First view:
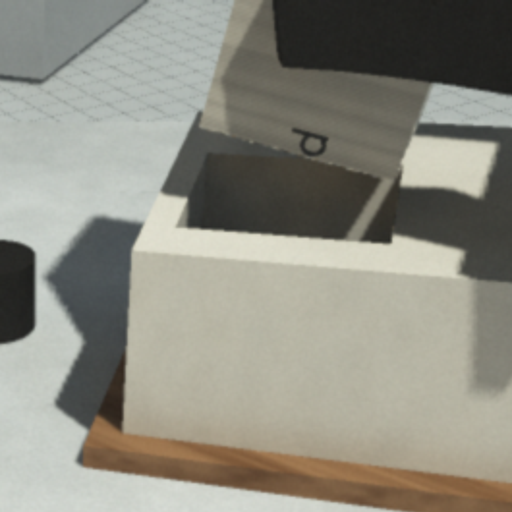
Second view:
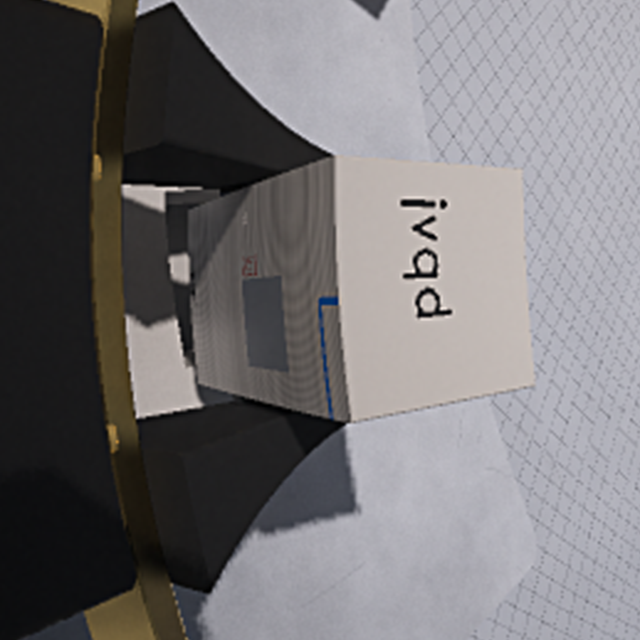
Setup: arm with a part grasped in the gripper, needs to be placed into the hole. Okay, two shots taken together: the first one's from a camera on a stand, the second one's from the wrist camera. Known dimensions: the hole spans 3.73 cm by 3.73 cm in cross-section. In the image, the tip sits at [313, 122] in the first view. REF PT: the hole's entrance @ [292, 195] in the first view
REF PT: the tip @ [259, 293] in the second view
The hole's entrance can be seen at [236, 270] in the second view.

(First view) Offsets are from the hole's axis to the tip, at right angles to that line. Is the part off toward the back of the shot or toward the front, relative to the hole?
Toward the back
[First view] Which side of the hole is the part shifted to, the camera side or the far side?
The far side, 5.3 mm.
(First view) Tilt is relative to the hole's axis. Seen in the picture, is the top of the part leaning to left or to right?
right
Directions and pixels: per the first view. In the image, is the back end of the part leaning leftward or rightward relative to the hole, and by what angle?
Rightward, 11°
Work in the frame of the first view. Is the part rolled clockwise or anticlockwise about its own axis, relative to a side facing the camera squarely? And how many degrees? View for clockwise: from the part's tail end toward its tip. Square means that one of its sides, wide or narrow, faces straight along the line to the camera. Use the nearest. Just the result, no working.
clockwise, 5°
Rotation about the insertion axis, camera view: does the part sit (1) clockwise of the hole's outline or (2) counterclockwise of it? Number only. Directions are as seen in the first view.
1
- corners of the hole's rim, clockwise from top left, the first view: [207, 152], [403, 164], [391, 244], [175, 227]
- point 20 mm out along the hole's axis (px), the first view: [305, 90]
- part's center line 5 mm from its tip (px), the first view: [321, 96]
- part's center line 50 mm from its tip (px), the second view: [355, 287]
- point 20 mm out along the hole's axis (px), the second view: [279, 264]
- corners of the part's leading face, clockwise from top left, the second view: [187, 210], [321, 212], [330, 365], [197, 383]
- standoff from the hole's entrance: 12.3 mm
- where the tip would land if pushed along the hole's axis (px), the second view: [234, 295]
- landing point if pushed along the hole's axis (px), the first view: [305, 184]
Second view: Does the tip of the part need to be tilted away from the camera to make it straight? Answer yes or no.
no
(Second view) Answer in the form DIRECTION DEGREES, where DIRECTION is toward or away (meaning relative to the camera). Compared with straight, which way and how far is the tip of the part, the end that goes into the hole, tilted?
away 11
